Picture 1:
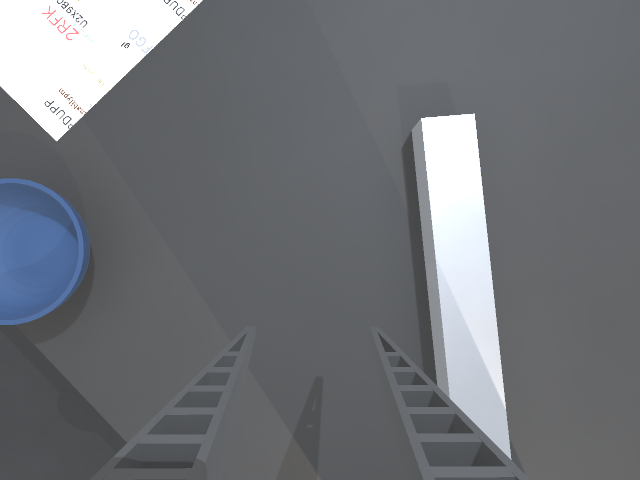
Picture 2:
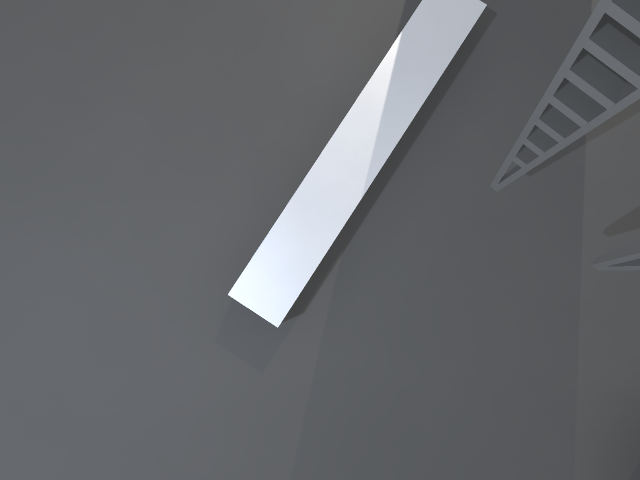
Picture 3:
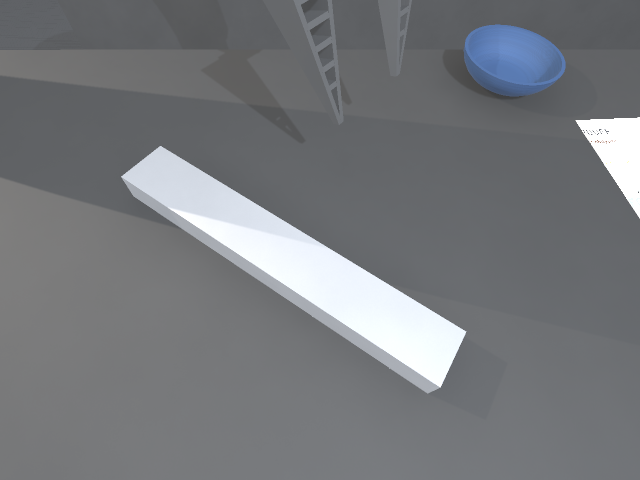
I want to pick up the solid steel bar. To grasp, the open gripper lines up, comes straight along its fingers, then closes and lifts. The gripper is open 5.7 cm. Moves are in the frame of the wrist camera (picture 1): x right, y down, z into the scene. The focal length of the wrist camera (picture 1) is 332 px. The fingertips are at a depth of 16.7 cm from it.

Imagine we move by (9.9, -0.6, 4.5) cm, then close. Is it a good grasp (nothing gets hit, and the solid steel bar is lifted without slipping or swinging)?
No

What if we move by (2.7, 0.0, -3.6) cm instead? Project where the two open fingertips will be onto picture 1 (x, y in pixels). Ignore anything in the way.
(305, 355) and (450, 355)

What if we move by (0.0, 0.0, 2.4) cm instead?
(263, 318) and (363, 319)

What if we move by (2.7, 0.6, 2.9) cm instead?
(311, 326) and (408, 327)

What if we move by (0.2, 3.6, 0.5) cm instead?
(261, 397) and (371, 396)

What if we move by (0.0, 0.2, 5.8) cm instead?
(272, 309) and (356, 310)
